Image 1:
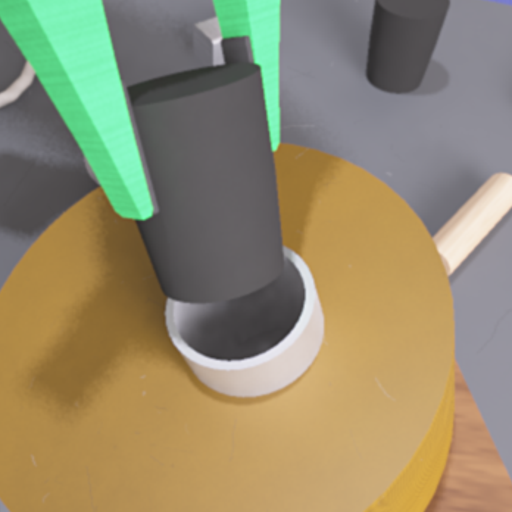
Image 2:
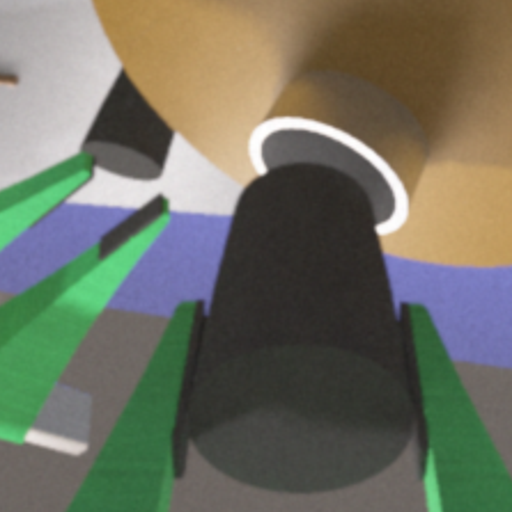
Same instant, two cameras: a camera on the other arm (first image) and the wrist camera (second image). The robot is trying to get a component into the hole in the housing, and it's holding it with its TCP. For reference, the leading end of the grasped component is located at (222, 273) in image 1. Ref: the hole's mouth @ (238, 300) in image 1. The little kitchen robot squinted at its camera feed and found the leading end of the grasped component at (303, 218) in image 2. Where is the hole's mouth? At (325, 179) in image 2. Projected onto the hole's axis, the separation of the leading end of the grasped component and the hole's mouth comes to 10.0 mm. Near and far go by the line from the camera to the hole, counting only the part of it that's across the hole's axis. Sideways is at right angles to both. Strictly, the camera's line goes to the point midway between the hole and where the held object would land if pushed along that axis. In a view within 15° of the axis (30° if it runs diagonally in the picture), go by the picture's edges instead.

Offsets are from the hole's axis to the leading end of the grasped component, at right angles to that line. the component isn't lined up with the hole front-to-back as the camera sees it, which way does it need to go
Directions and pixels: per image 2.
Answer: back, away from the camera

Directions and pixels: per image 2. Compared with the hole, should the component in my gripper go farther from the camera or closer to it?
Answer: It should go farther from the camera.

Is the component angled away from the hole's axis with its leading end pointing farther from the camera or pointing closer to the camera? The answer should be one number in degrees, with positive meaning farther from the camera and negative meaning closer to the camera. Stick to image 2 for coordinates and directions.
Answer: +23

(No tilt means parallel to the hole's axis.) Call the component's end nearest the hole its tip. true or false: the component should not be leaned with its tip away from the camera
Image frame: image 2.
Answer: true

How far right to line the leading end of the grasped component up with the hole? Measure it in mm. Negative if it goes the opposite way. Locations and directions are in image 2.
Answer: 0

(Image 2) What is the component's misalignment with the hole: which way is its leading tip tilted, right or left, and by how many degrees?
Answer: Left, 19 degrees

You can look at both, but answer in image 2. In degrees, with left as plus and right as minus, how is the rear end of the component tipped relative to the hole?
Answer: -19°

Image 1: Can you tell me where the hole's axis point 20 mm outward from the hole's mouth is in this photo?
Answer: (213, 246)

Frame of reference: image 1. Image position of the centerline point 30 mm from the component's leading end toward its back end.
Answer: (189, 131)

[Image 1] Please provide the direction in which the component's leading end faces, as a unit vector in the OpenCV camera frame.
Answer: [0.20, 0.89, 0.42]

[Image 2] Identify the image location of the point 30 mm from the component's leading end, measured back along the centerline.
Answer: (301, 365)

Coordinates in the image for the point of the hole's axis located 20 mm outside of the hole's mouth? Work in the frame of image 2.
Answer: (279, 268)

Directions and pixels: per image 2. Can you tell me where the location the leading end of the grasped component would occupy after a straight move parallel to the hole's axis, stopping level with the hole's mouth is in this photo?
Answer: (325, 176)

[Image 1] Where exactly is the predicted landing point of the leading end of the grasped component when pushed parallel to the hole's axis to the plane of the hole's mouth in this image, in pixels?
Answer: (234, 298)
